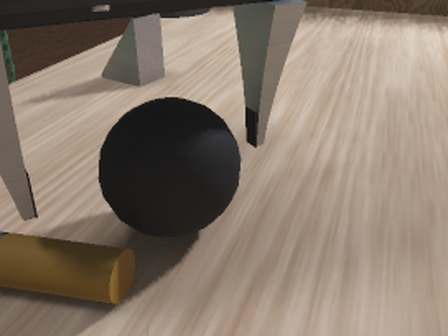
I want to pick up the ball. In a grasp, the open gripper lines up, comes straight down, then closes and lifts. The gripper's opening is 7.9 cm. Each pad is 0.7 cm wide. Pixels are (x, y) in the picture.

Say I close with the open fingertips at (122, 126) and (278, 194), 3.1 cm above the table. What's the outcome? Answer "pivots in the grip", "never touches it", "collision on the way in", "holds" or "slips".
holds
